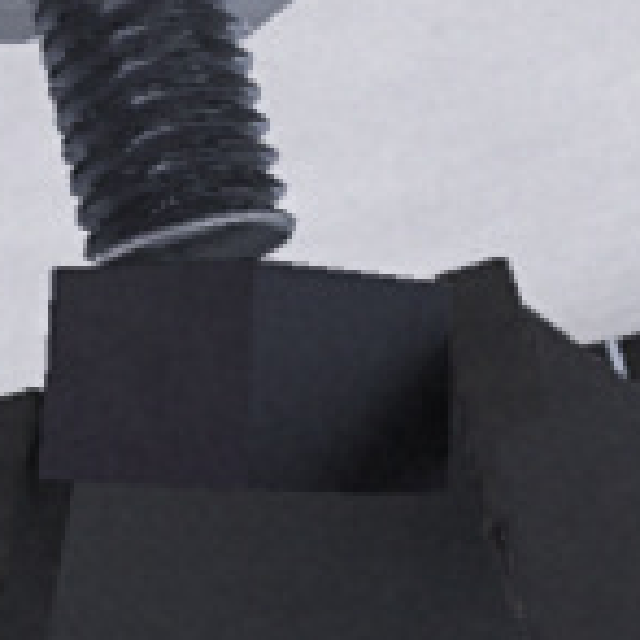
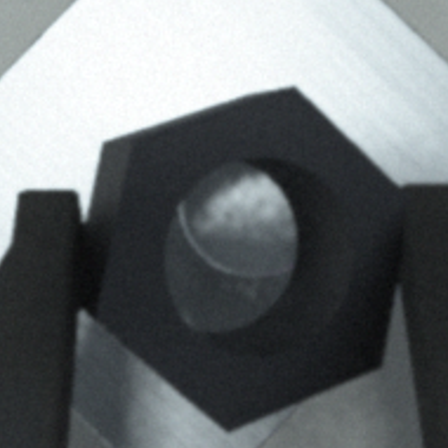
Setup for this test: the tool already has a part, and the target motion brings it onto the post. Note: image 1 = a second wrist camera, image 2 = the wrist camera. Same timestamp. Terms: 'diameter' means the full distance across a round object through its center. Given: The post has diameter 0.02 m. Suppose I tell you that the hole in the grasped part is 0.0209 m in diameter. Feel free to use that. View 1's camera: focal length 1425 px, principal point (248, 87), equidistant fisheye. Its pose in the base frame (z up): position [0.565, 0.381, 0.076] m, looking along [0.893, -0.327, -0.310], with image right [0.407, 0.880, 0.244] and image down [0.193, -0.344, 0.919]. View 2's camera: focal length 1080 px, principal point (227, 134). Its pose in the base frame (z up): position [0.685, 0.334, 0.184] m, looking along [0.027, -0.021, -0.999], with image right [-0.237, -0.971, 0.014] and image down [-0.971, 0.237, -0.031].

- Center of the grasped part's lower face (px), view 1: (250, 290)
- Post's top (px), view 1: (194, 259)
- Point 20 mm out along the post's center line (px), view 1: (248, 474)
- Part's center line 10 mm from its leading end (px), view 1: (245, 406)
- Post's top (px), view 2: (254, 200)
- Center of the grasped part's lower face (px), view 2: (215, 244)
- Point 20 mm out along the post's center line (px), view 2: (262, 206)
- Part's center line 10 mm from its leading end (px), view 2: (241, 251)
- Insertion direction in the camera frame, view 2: [-0.01, 0.03, 1.00]
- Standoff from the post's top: 5.0 mm
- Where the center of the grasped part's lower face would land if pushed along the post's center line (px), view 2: (215, 241)
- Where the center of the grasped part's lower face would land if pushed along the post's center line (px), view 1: (236, 235)
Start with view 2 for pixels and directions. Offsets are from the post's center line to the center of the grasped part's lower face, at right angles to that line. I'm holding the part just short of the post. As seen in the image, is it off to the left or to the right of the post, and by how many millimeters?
To the left, 5.0 mm
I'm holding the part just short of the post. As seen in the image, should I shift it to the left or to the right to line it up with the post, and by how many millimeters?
To the right, 5.0 mm
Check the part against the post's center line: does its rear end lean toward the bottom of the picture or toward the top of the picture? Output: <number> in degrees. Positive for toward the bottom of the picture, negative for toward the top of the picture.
0
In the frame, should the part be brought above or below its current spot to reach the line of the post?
Above
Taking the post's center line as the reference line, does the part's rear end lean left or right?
Right
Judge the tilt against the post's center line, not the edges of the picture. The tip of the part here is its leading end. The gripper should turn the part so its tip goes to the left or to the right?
So the tip goes to the right.
